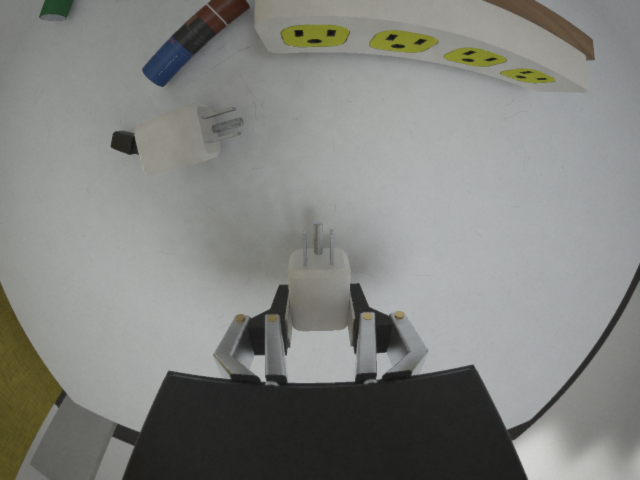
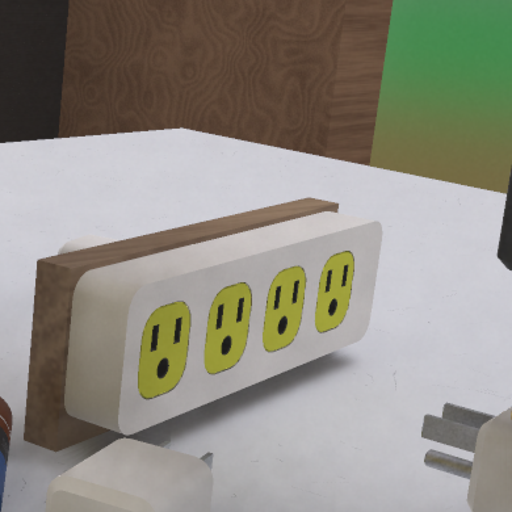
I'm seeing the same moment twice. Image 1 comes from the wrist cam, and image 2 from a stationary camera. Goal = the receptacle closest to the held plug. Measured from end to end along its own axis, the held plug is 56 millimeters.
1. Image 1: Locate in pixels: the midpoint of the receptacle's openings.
[314, 37]

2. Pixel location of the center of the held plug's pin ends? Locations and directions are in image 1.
[318, 227]

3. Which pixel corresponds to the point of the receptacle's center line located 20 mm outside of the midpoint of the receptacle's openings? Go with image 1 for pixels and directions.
[315, 80]

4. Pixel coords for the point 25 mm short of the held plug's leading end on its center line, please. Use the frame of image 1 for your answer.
[319, 272]

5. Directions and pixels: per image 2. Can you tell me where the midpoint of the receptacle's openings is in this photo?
[164, 350]

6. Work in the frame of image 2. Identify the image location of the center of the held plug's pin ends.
[430, 437]

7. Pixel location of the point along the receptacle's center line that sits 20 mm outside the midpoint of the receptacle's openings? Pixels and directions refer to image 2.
[220, 366]

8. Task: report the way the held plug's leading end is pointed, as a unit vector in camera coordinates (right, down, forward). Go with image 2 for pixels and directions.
[-0.76, -0.23, 0.61]

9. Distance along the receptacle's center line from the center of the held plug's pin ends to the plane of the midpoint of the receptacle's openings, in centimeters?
8.61 cm

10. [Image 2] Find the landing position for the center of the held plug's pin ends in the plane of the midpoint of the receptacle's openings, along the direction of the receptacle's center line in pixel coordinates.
[164, 357]

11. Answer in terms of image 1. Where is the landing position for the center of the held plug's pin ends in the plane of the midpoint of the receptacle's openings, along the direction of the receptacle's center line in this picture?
[314, 38]

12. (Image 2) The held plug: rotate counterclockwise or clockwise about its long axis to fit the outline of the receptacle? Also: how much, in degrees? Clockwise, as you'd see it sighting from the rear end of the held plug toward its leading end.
1° clockwise

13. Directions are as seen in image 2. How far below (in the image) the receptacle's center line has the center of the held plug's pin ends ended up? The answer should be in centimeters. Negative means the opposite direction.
0.23

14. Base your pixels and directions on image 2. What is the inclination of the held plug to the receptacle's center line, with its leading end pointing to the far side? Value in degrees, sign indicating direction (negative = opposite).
0
